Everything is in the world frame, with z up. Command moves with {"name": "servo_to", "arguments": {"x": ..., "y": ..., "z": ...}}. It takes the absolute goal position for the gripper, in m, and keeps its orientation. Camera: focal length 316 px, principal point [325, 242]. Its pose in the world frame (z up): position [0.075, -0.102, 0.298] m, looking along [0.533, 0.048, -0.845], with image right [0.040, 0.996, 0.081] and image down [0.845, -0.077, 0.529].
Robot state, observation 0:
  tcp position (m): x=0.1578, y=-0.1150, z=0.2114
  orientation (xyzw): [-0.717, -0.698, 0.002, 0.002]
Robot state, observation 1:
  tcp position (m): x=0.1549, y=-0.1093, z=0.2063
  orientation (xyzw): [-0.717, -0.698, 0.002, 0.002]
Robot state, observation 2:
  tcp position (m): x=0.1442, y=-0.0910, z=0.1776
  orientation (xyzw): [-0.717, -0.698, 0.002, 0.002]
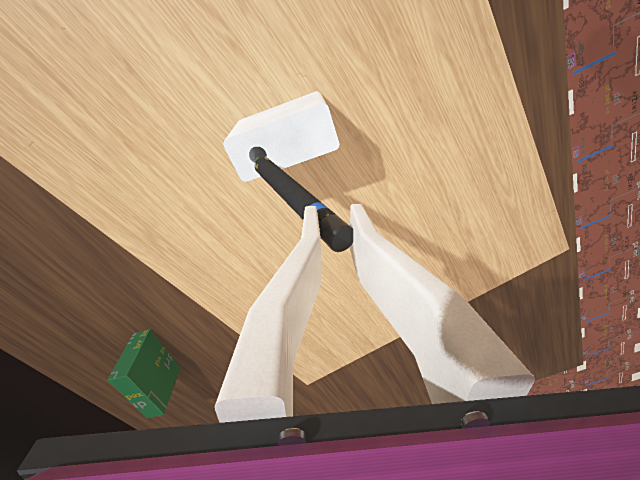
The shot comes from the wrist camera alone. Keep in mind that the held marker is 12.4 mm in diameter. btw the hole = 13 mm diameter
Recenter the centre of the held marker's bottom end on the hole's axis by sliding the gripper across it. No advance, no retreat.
{"name": "servo_to", "arguments": {"x": 0.1422, "y": -0.0889, "z": 0.1776}}
